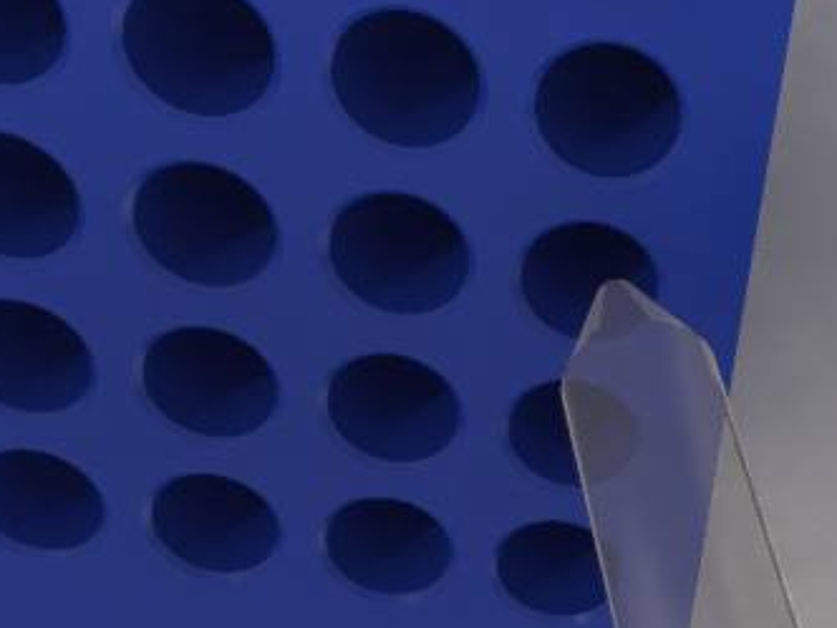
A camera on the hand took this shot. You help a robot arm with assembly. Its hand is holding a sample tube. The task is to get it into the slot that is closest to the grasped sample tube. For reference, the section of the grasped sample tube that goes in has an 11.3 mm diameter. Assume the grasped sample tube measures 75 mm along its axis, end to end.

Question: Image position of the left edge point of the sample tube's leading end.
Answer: (597, 293)
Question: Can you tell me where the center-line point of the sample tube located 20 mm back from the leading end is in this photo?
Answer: (665, 476)
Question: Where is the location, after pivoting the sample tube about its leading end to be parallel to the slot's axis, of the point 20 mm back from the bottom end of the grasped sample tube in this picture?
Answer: (587, 450)
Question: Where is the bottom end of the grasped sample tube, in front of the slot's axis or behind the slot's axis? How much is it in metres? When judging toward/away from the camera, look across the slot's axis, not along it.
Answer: 0.000 m
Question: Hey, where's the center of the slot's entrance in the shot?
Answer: (607, 116)
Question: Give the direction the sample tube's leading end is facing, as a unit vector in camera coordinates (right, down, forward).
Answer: [-0.25, -0.70, 0.67]
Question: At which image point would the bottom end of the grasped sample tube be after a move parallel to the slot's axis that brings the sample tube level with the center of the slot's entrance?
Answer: (645, 126)
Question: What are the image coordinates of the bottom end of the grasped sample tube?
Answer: (615, 294)
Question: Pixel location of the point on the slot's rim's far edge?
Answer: (595, 180)
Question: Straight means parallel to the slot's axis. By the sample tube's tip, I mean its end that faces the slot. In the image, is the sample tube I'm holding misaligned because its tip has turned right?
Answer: No
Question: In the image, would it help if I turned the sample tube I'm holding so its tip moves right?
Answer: Yes
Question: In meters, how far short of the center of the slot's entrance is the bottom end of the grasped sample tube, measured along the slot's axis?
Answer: 0.028 m
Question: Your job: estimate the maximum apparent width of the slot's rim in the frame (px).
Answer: 149
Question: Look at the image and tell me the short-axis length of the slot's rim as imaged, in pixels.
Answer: 132
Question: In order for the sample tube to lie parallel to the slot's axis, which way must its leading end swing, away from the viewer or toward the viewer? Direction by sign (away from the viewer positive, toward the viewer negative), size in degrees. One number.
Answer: 4.7
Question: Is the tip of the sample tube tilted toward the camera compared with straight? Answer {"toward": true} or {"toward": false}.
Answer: {"toward": true}
